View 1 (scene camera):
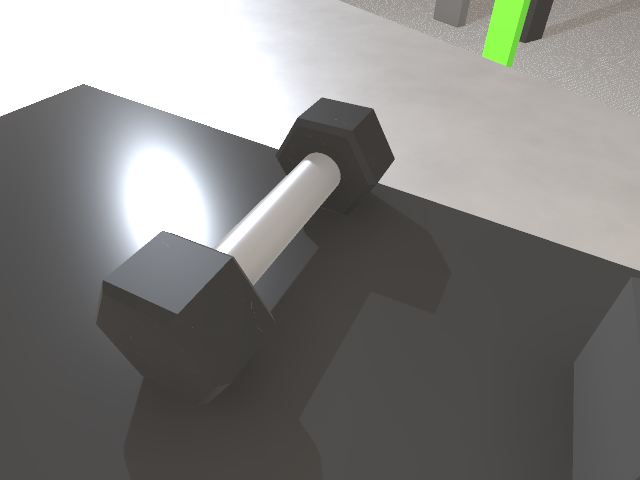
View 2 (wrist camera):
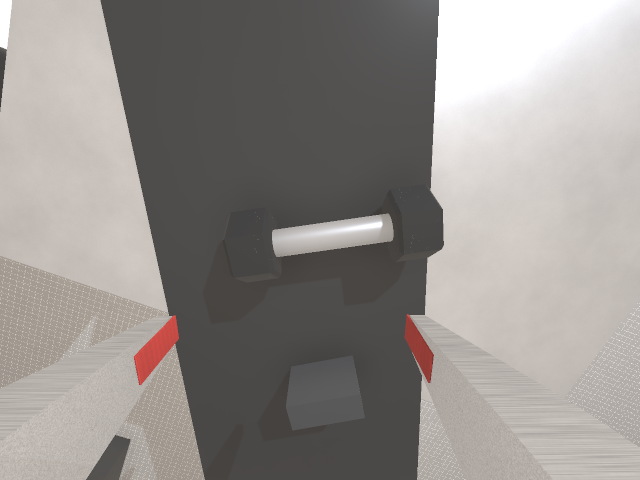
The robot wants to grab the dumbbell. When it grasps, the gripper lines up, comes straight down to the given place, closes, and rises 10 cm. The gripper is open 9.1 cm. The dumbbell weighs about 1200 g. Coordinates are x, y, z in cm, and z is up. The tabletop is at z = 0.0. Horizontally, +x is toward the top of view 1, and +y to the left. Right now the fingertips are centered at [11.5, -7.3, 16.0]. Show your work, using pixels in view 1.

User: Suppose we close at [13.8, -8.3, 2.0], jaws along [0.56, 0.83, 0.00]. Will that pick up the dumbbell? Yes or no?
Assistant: Open fingertips: [211, 203] and [355, 270]
Their height above the table: 2.0 cm
Way in: clear.
The fingers overlap it by 2.0 cm from their tips.
Width at the pads: 2.5 cm
Once gripped, the pads press on it about 5° from head-on.
Weight: about 1200 g
Center of mass: [275, 221], 0.1 cm horizontally from the middle of where it's gripped
The pads can hold that.
Answer: Yes
